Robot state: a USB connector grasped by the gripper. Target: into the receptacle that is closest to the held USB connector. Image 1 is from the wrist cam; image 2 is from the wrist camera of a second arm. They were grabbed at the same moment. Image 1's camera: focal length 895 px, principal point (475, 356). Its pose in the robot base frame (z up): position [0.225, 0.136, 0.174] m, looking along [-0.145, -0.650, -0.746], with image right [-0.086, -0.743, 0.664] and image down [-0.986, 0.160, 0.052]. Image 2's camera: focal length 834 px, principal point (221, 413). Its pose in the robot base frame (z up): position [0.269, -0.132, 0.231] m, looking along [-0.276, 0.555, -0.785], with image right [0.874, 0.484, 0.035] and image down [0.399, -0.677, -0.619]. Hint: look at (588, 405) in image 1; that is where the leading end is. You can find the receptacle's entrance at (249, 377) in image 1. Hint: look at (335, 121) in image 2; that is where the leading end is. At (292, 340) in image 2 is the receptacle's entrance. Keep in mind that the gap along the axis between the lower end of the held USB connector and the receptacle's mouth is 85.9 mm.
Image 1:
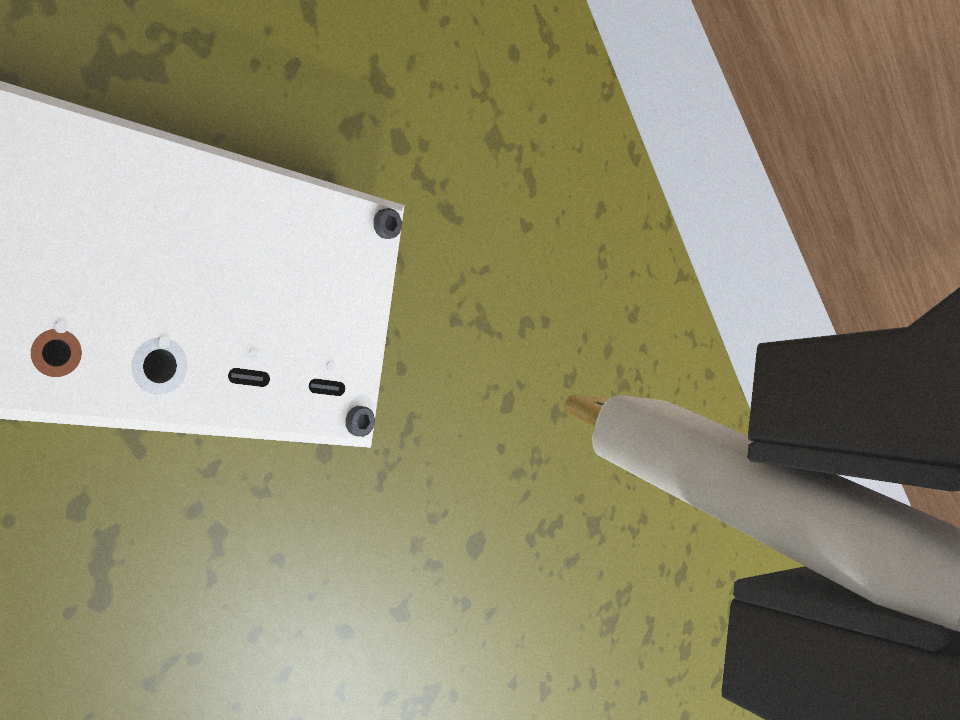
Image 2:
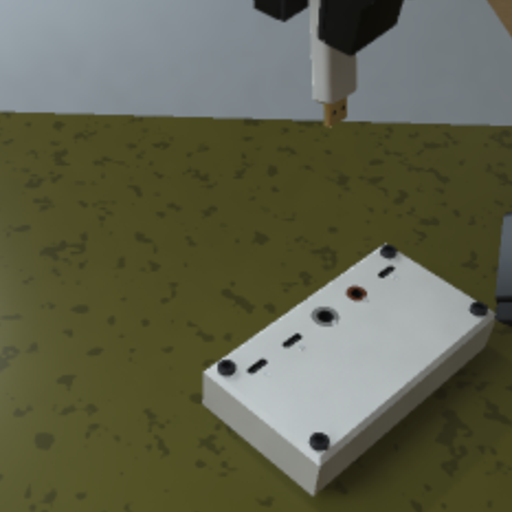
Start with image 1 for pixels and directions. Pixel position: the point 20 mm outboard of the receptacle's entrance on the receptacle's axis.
(304, 385)
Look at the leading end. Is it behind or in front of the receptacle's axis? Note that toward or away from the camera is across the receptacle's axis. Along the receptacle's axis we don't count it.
In front
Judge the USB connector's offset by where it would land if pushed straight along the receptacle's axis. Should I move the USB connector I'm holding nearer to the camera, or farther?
I should move it farther.
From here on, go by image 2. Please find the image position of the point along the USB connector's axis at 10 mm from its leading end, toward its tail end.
(334, 83)
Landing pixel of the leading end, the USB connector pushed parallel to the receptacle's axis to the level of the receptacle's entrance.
(300, 342)
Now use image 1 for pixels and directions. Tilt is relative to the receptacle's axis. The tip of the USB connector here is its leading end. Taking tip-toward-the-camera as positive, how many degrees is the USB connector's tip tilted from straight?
-2 degrees
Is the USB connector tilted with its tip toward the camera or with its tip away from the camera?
It's tilted 2° with its tip away from the camera.
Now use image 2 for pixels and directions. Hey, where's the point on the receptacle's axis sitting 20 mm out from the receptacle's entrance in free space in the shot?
(298, 299)
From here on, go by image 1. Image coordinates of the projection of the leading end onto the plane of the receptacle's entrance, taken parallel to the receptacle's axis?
(243, 363)
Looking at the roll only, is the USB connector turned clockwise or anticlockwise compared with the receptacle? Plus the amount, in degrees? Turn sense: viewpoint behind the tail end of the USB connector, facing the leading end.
2° anticlockwise
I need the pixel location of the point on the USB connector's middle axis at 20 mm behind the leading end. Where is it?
(724, 471)
